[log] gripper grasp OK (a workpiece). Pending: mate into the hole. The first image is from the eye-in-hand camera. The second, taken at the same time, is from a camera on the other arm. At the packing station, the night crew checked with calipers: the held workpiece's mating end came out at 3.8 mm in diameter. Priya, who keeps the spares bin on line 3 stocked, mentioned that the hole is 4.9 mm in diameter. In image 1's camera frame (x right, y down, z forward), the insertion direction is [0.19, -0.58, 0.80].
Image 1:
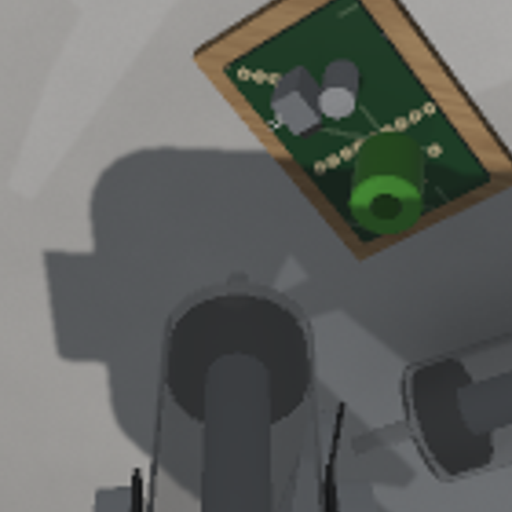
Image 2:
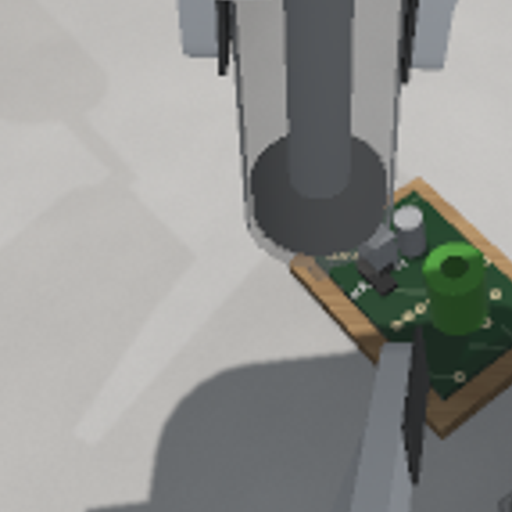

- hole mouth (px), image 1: (385, 206)
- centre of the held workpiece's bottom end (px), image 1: (238, 280)
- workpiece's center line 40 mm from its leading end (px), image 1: (236, 472)
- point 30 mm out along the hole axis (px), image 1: (372, 335)
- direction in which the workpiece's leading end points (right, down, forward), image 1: [0.04, -0.55, 0.83]
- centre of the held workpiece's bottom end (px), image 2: (320, 273)
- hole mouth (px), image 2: (454, 266)
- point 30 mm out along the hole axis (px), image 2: (442, 148)
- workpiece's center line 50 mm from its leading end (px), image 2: (319, 26)
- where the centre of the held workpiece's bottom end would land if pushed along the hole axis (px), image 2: (330, 313)
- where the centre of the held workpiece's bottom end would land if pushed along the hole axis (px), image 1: (249, 235)
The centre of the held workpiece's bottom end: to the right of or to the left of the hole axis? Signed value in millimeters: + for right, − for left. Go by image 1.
-19.8
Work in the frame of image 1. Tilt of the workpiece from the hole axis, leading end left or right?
left
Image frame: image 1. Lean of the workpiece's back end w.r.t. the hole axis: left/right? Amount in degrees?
right, 8°
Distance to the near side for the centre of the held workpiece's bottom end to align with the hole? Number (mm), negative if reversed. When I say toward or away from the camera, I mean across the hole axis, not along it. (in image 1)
9.8
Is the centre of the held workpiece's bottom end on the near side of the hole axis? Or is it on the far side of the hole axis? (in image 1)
far side
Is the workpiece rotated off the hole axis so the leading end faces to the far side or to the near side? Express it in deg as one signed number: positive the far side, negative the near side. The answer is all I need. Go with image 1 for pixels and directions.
3
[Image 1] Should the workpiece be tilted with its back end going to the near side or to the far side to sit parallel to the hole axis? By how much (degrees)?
far side, 3°
